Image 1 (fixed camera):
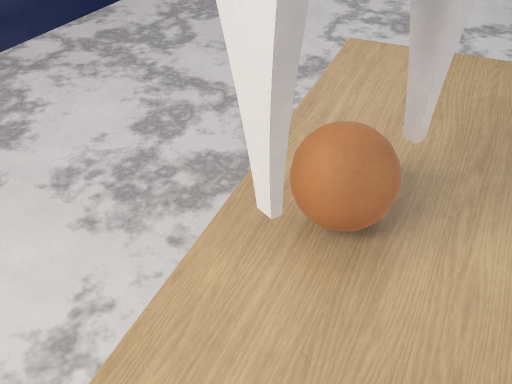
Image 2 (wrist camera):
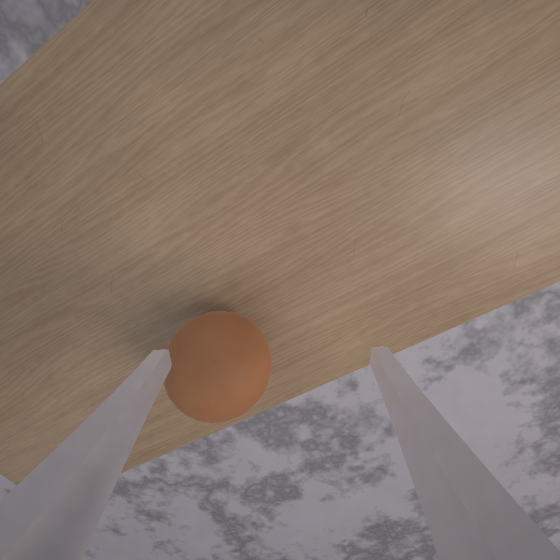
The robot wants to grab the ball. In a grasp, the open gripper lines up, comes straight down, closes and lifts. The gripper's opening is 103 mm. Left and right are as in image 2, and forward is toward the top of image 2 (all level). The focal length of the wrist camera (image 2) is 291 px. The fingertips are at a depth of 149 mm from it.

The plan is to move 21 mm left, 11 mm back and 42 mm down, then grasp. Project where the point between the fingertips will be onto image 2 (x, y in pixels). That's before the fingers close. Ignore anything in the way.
[240, 329]

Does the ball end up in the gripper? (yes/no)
no

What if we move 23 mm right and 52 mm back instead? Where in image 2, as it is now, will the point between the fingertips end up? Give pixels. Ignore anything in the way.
[310, 429]

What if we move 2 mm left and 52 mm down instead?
[269, 307]

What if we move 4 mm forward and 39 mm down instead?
[272, 312]

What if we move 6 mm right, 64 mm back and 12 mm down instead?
[280, 427]
